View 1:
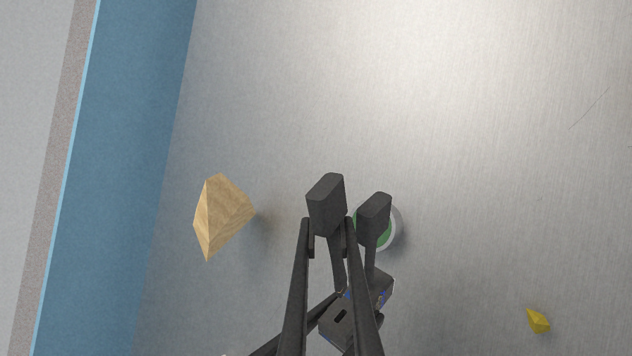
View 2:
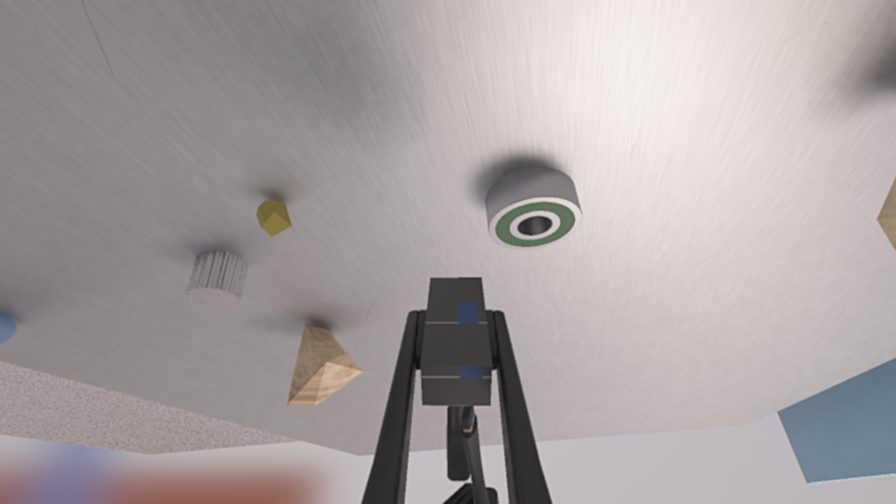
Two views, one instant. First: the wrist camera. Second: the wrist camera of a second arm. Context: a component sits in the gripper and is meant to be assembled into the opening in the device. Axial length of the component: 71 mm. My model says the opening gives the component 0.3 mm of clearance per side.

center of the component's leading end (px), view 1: (342, 291)
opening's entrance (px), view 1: (340, 316)
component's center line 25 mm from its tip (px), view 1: (337, 260)
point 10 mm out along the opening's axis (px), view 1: (340, 305)
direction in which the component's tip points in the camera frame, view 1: [0.15, 0.85, 0.51]
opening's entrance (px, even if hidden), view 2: (459, 387)
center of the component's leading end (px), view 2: (467, 409)
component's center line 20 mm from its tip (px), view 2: (473, 453)
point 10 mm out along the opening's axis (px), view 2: (459, 411)
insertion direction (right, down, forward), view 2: [-0.01, -0.91, -0.42]
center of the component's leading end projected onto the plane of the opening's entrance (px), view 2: (467, 376)
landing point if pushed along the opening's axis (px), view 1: (342, 306)
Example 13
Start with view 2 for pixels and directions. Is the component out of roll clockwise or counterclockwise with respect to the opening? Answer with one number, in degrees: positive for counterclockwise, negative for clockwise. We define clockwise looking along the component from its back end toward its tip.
+11
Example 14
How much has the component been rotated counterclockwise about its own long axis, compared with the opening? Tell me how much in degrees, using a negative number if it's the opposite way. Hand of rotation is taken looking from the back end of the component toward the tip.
+11
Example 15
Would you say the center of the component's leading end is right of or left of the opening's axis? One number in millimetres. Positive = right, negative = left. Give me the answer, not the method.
+2.7
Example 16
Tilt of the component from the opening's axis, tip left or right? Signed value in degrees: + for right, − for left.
-7
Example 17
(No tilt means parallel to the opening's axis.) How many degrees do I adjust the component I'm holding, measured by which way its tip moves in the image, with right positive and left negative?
7°
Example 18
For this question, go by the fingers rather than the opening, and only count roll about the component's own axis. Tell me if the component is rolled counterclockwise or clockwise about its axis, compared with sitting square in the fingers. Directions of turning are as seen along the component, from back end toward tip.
clockwise
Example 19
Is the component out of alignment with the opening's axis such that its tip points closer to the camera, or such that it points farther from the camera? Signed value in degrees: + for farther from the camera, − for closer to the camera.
+2
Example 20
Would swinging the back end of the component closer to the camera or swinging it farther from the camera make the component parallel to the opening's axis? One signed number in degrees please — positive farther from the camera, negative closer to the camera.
+2
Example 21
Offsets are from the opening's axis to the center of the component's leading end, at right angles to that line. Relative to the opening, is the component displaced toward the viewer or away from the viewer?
Away from the viewer
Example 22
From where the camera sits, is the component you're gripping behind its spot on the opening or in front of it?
Behind
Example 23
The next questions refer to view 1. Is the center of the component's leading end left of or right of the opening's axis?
right
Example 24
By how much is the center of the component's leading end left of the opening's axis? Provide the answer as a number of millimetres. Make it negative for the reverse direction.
-0.9
